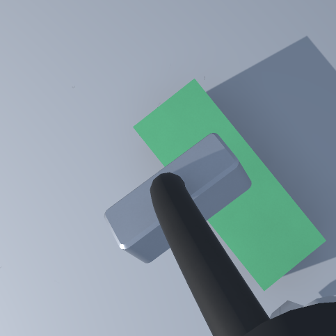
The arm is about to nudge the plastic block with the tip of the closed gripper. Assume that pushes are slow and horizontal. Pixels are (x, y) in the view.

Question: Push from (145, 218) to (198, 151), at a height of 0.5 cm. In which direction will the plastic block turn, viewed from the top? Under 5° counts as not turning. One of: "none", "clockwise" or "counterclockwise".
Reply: clockwise

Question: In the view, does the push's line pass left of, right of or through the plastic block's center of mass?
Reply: Left of it

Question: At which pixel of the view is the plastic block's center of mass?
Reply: (230, 185)
